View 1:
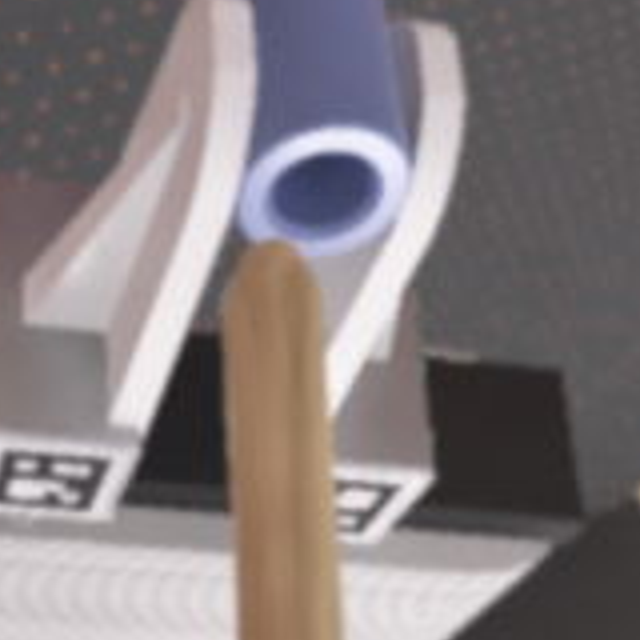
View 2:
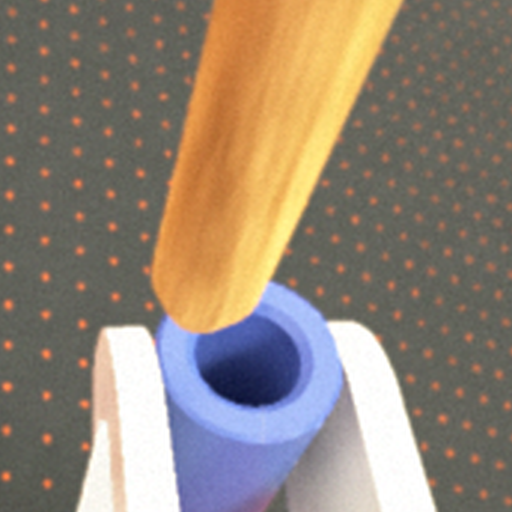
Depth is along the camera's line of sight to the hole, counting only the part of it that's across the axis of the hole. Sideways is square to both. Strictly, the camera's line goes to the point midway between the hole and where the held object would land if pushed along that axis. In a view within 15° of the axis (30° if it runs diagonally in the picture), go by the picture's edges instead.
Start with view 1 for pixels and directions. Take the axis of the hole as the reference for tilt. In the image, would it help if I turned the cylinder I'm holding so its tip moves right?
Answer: No
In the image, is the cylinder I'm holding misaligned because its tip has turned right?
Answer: Yes
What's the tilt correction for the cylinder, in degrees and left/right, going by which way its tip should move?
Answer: 3° left
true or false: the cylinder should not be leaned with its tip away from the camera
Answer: false
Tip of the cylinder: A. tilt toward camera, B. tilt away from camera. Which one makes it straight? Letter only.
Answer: B
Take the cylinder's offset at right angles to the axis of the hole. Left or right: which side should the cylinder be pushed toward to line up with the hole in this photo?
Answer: right
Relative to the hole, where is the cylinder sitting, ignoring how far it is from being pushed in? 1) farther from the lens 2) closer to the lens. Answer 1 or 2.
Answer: 2
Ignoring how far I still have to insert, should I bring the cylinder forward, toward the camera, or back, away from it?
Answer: I should bring it back.
